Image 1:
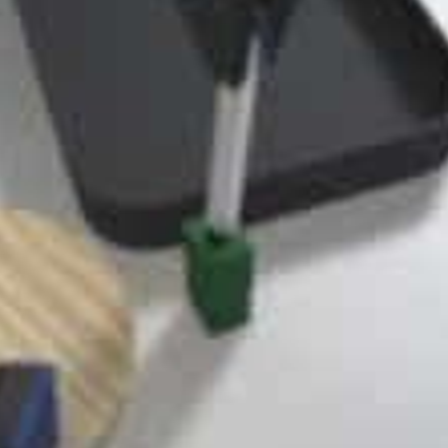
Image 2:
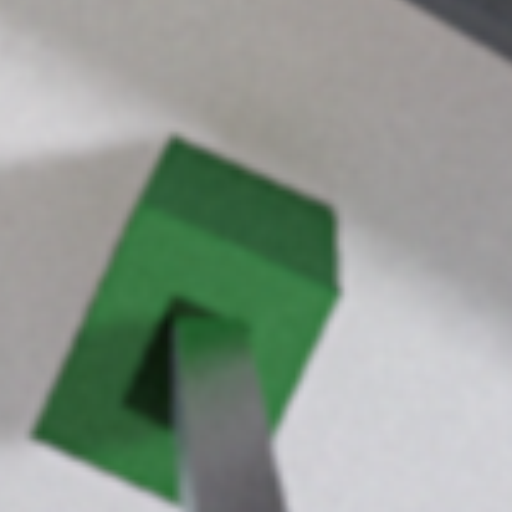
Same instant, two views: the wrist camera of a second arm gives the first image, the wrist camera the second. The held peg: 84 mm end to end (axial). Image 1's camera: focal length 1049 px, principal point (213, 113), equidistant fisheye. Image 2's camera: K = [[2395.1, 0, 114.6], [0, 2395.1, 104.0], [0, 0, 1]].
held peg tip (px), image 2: (208, 371)
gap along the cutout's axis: 2.0 mm
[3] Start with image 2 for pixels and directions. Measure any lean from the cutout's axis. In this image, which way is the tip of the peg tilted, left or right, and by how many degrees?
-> Left, 5 degrees
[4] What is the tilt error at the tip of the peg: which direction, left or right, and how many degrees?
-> Left, 5°
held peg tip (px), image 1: (221, 228)
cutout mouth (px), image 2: (183, 368)
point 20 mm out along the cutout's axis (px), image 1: (217, 198)
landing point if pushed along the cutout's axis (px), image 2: (209, 366)
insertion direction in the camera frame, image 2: [0.08, -0.10, 0.99]
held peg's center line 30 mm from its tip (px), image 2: (227, 493)
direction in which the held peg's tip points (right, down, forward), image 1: [-0.07, 0.70, 0.71]
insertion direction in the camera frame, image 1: [0.02, 0.68, 0.73]
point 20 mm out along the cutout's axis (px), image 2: (167, 431)
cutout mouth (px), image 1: (217, 235)
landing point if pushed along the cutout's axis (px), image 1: (221, 231)
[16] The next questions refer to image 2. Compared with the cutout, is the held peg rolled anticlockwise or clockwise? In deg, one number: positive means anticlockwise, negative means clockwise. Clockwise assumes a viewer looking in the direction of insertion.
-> 24
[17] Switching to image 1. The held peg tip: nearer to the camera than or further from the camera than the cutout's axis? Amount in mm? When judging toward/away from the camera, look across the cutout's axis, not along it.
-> further, 1.6 mm
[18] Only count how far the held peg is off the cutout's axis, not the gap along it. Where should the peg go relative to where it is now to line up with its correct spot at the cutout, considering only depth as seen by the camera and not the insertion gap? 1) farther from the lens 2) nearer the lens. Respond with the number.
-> 2
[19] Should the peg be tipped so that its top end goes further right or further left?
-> left
